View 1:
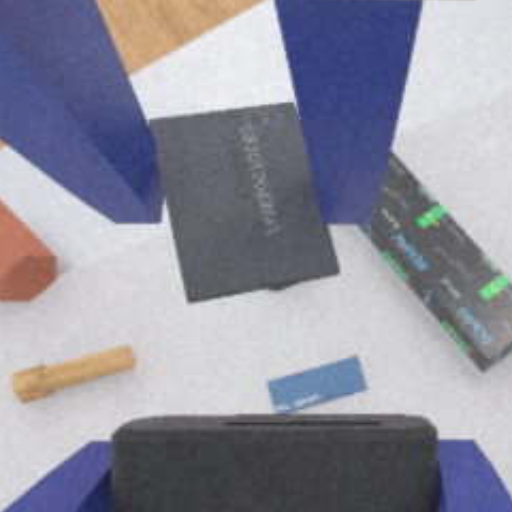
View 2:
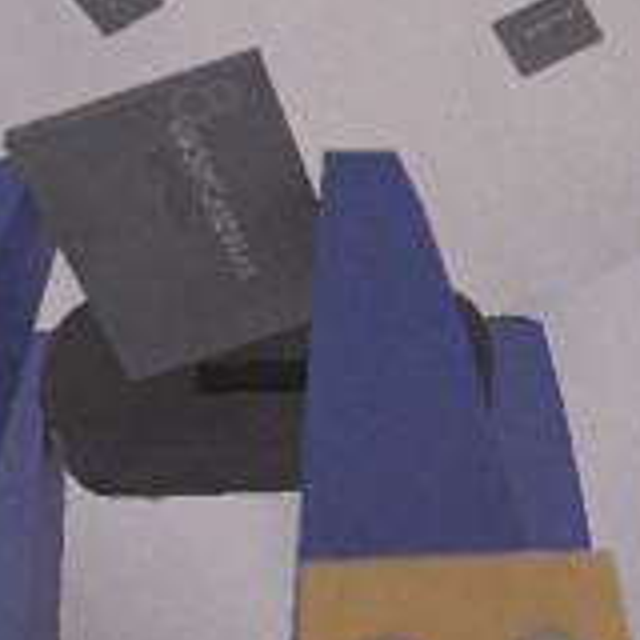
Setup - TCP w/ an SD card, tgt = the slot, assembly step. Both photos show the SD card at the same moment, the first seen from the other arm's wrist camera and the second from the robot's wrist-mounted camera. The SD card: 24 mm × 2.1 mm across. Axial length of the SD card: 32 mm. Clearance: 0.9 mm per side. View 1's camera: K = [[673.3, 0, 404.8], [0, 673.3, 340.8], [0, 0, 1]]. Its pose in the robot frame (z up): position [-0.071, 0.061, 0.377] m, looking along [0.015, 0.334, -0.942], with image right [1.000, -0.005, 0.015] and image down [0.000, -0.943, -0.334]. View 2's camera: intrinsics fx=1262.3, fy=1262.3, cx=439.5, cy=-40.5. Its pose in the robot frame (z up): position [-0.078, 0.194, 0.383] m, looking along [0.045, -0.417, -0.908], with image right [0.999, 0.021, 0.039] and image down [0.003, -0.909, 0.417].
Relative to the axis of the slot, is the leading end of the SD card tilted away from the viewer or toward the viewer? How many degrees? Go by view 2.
Toward, 19°
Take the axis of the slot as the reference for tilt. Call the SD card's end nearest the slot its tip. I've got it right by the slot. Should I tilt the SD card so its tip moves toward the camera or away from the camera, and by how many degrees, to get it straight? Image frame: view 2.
Tip away from the camera, 19°
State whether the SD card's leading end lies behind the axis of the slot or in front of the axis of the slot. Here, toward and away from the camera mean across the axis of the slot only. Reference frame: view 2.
In front
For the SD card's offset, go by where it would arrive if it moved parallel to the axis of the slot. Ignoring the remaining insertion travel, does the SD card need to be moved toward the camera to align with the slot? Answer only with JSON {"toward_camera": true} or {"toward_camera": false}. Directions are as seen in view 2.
{"toward_camera": false}
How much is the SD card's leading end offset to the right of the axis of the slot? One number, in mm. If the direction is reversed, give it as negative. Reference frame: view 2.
-5.9
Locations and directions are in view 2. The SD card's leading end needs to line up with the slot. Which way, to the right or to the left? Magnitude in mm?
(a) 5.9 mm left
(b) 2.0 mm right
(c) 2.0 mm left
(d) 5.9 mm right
d
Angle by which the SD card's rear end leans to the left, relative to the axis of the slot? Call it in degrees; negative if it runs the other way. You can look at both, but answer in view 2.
+13
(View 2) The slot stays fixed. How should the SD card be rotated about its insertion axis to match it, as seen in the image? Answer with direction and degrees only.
clockwise 11 degrees
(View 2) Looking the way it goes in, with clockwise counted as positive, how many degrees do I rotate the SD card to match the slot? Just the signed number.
+11
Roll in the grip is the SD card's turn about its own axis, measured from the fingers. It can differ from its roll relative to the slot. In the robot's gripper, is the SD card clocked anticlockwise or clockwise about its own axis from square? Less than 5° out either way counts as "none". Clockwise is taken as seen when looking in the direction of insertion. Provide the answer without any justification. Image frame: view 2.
Anticlockwise
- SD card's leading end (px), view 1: (265, 287)
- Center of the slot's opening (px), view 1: (303, 423)
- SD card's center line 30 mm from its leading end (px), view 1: (225, 123)
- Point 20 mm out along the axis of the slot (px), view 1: (302, 304)
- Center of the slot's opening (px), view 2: (304, 374)
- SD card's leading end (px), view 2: (244, 337)
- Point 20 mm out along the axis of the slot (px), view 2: (296, 289)
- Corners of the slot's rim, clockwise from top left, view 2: (196, 362), (412, 356), (413, 387), (193, 394)
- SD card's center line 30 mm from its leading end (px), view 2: (139, 110)
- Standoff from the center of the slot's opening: 22.4 mm
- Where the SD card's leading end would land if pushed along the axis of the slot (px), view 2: (259, 430)
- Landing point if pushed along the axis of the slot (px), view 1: (266, 430)
